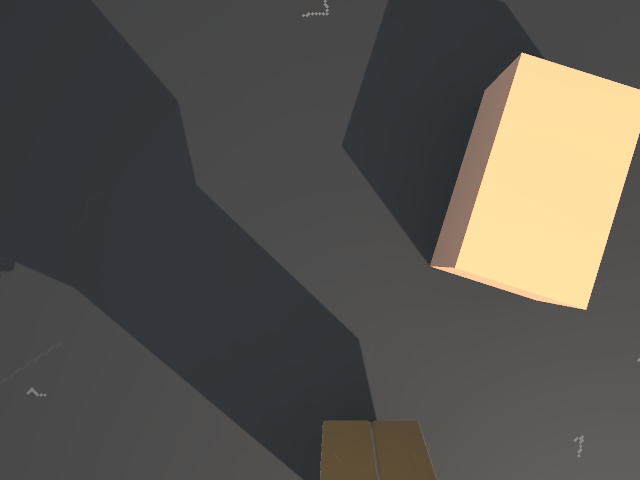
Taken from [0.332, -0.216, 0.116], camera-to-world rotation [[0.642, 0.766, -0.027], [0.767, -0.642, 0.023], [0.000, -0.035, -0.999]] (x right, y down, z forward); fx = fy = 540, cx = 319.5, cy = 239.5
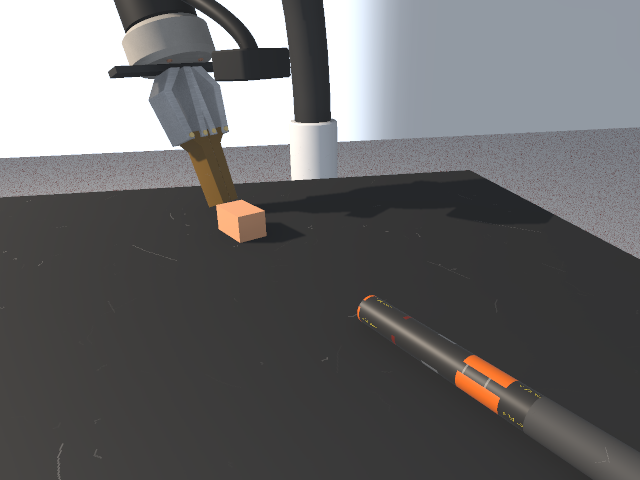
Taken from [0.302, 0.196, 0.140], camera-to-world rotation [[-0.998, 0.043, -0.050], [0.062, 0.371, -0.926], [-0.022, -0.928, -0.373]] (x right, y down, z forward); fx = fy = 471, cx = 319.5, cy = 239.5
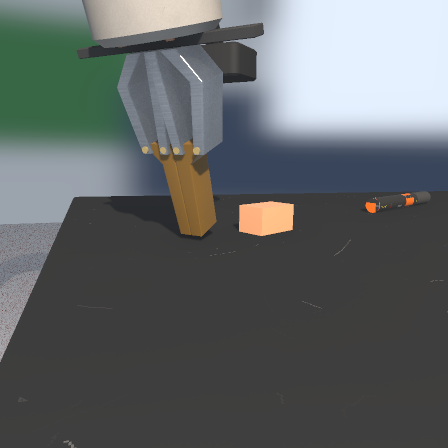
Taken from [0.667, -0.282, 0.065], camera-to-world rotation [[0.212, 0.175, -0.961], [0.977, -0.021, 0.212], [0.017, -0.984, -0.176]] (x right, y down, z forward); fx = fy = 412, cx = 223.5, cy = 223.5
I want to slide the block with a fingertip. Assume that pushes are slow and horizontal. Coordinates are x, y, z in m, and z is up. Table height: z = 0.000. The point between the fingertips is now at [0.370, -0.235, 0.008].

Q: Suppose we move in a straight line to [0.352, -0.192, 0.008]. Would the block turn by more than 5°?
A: No.
